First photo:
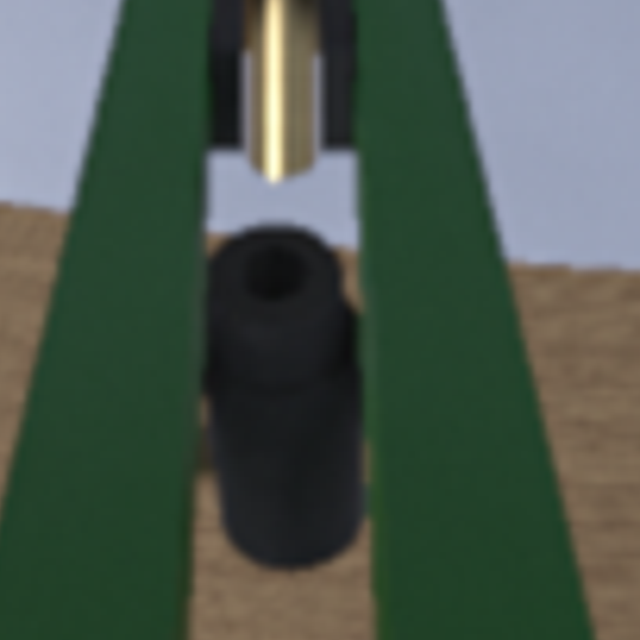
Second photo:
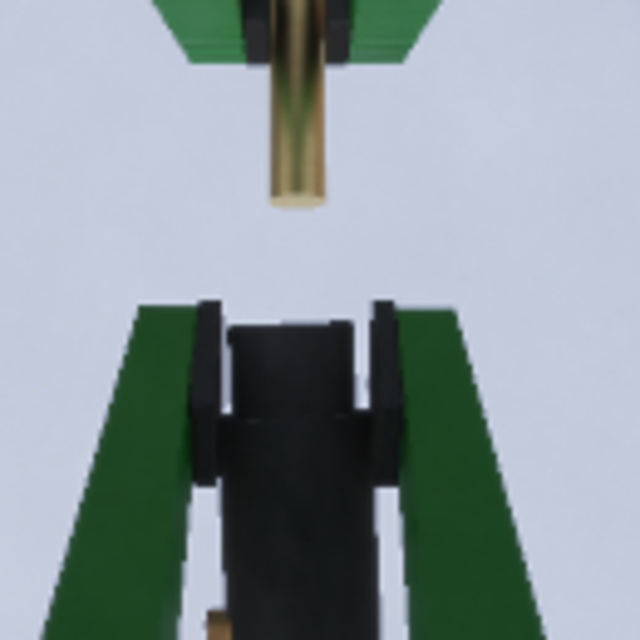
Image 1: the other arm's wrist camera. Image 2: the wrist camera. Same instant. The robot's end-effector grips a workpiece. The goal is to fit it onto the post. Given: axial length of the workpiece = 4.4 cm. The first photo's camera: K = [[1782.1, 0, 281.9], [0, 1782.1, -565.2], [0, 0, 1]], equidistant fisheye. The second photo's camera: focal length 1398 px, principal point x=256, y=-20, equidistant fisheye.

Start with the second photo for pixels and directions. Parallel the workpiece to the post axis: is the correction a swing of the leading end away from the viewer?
Yes

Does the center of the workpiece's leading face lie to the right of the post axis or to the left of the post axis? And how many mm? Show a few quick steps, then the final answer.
Leading end at x=290, y=323, post at x=297, y=202
Gap along the axis ≈ 12.8 mm
Pushed straight on, it lands at x=289, y=200
Its miss has a component of 7.8 px to the left
Scale that way ≈ 9.75 px/mm
Offset = 7.8 / 9.75 = 0.8 mm
Answer: Left, 0.8 mm

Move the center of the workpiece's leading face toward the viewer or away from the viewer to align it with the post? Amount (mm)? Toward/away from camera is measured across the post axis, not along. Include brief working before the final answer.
The second photo: leading end at x=290, y=323, post at x=297, y=202
The first photo: leading end at x=273, y=272, post at x=282, y=157
Let g be the gap along the axis, d the offset away from the second photo's camera, and s the offset to the right in the second photo
s ≈ -0.8 mm
In the second photo it looks 12.2 mm out along the axis: 0.96 g + 0.26 d = 12.2
In the first photo it looks 10.6 mm out along the axis: 0.79 g - 0.62 d = 10.6
Solving: g = 12.9 mm, d = -0.7 mm
Answer: Away, 0.7 mm
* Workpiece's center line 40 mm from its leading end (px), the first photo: x=291, y=495
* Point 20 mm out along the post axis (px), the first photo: x=282, y=322
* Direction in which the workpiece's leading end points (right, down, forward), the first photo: [-0.04, -0.90, -0.42]
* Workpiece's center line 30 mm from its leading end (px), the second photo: x=303, y=616
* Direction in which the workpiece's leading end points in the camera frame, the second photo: [-0.04, -0.97, 0.24]
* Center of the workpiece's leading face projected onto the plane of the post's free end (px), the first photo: x=272, y=163
